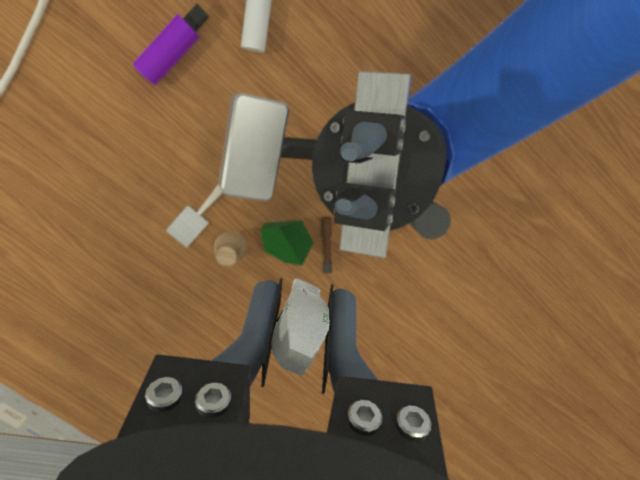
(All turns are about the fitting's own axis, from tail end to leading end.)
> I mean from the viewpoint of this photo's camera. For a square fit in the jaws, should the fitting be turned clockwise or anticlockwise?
Anticlockwise
